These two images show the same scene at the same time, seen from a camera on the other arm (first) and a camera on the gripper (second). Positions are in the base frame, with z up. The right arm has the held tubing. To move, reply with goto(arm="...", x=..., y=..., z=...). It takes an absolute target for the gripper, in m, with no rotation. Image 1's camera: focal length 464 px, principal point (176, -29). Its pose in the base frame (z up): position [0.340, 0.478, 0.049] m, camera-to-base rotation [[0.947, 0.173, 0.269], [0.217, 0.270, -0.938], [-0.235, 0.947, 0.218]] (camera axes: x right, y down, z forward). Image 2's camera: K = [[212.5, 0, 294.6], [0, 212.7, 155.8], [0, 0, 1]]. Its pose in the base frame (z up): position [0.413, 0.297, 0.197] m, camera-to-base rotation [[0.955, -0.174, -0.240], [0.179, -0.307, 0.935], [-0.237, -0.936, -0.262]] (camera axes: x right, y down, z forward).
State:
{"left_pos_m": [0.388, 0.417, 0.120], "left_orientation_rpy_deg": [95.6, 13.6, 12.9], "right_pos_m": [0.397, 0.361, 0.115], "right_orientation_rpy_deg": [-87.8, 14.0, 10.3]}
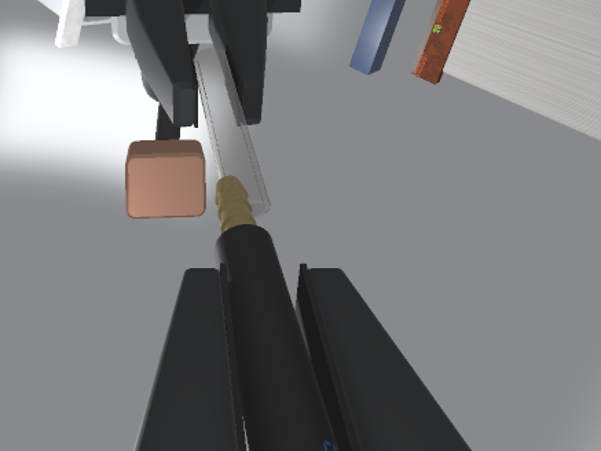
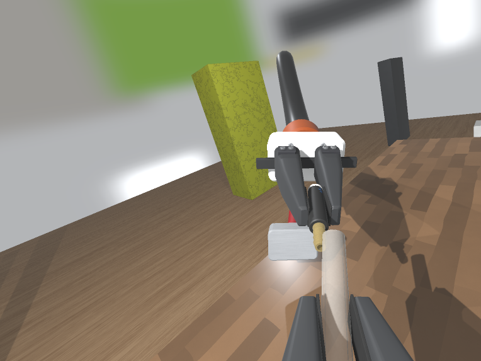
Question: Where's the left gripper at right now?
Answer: [0.388, 0.417, 0.120]
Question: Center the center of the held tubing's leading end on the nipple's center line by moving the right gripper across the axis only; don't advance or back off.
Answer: goto(arm="right", x=0.389, y=0.361, z=0.106)
